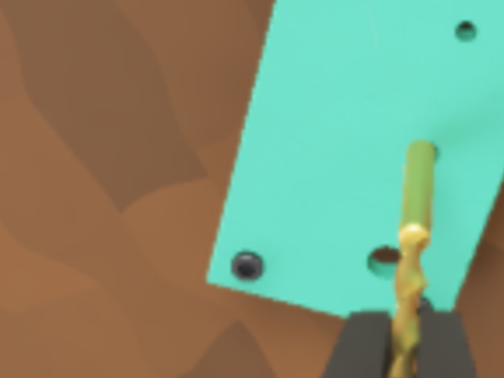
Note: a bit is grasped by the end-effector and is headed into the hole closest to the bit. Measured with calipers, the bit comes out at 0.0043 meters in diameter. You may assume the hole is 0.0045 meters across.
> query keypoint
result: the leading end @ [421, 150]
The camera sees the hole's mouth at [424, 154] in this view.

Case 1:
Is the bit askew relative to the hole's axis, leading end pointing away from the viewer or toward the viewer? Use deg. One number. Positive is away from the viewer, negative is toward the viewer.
-1

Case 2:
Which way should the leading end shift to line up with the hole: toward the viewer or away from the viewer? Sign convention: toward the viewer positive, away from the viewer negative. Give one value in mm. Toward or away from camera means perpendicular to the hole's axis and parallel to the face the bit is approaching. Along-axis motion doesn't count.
-1

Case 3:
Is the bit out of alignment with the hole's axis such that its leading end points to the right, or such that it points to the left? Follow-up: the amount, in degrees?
0 deg

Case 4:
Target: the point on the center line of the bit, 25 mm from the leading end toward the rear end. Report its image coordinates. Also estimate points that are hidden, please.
[414, 246]

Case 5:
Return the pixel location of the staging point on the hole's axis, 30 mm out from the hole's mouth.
[418, 267]

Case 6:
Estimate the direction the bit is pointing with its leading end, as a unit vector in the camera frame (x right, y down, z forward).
[-0.02, -0.58, 0.81]

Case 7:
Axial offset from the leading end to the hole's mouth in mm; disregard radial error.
0 mm

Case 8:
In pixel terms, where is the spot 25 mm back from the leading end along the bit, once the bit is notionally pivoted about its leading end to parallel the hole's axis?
[415, 242]

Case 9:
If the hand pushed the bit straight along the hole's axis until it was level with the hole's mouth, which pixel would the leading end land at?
[421, 150]

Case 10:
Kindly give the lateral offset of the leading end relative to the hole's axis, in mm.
1
